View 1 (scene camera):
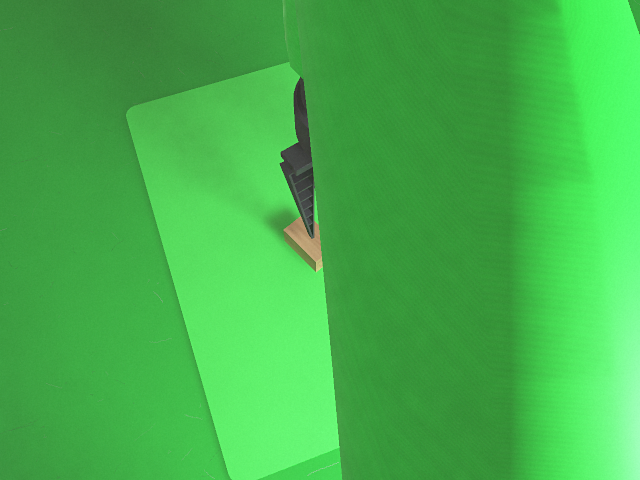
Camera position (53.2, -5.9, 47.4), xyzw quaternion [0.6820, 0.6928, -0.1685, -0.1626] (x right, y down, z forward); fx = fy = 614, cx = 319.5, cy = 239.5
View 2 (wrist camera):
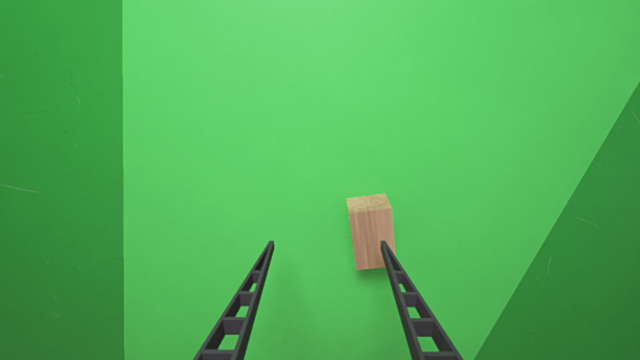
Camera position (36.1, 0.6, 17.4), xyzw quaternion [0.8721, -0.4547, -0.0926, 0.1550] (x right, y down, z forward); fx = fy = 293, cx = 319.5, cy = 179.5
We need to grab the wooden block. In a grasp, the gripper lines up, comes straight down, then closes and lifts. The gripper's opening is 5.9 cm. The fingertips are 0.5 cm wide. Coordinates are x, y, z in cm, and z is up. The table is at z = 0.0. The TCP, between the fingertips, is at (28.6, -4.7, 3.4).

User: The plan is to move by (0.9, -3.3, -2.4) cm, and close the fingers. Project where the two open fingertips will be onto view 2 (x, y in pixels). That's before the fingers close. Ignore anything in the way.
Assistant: (331, 238) and (423, 238)

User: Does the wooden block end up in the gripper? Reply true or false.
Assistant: true

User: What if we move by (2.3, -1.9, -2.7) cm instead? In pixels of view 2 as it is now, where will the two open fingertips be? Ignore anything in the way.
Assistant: (325, 209) and (419, 209)

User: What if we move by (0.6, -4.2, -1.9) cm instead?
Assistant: (340, 253) and (433, 253)

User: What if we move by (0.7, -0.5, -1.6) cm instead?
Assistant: (290, 225) and (389, 225)

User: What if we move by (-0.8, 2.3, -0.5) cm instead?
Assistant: (234, 229) and (338, 229)

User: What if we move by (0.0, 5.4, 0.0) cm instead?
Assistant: (187, 193) and (299, 193)

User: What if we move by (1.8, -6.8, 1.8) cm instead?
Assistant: (396, 305) and (510, 306)

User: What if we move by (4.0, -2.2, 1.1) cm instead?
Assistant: (349, 222) and (469, 222)

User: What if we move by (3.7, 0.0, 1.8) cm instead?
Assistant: (309, 210) and (437, 210)
